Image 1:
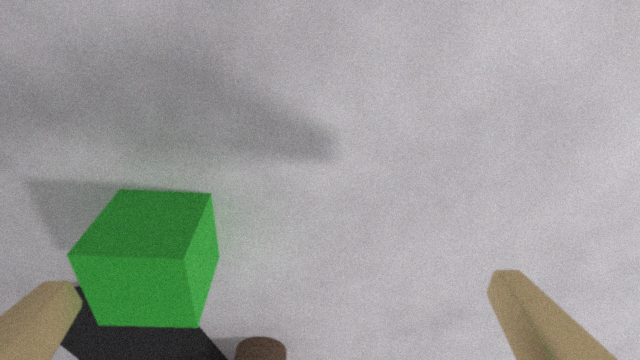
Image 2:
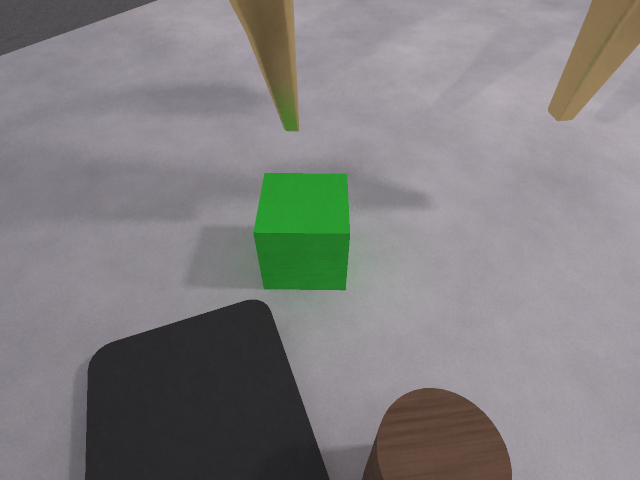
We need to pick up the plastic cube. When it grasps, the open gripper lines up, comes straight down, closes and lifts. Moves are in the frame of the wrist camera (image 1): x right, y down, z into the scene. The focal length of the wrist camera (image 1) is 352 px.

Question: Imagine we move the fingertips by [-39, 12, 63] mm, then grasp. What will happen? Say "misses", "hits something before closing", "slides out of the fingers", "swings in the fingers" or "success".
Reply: success

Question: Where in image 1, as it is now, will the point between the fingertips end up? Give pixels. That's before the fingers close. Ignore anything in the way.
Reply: [210, 271]
